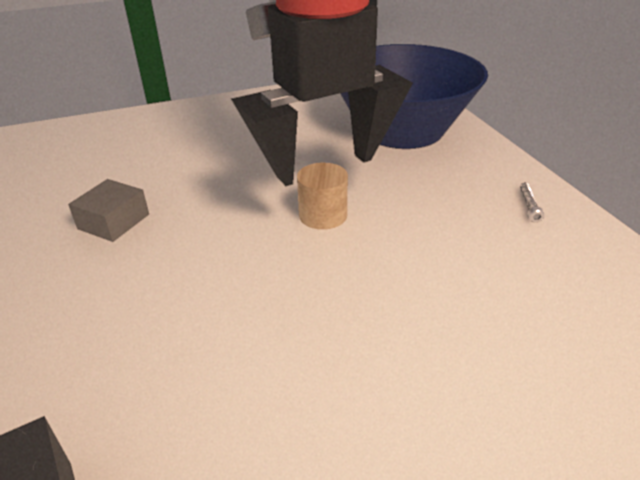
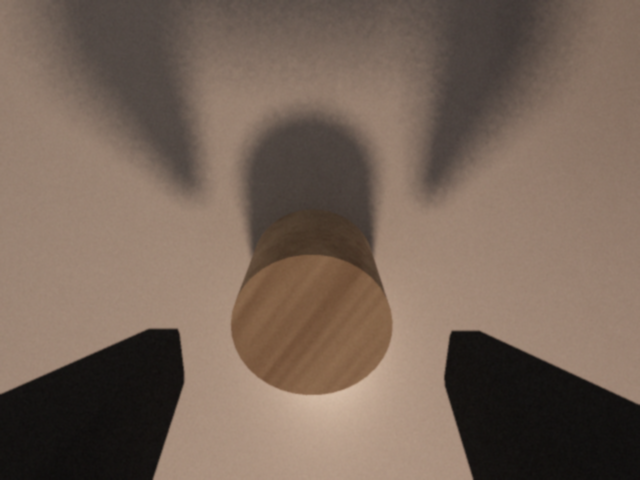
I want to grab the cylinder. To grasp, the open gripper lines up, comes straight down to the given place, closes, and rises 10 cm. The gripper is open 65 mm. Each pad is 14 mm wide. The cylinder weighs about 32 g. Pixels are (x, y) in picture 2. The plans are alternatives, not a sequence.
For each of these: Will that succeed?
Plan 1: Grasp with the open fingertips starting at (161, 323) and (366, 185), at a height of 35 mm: No.
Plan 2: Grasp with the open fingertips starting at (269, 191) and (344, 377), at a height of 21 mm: Yes.
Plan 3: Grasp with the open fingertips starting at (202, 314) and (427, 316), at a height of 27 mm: Yes.
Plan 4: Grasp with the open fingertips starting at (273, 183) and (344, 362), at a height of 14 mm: Yes.
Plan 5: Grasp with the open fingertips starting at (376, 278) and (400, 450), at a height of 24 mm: No.
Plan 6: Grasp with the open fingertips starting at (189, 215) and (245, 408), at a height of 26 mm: No.
